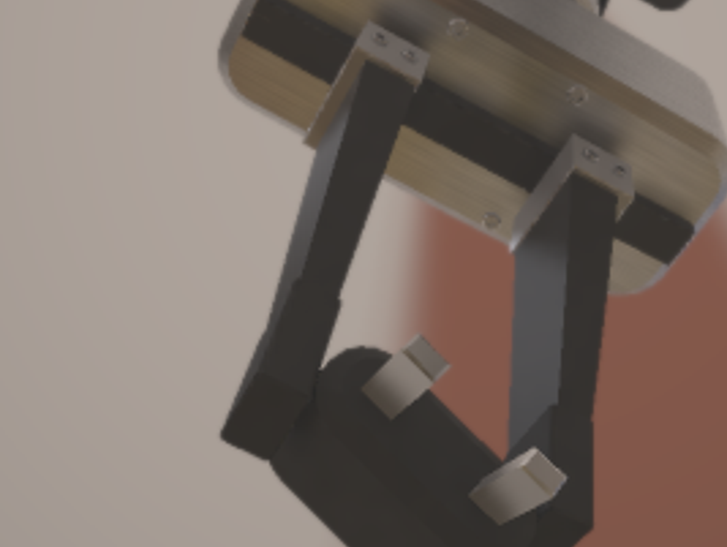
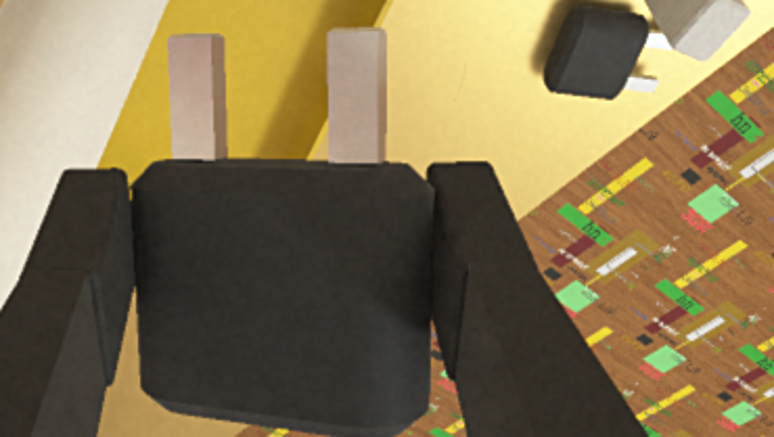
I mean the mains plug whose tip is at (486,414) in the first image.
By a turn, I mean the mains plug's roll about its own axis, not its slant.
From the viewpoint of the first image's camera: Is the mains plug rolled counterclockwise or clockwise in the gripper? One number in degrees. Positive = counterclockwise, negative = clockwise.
-22
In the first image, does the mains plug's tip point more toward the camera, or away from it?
Toward
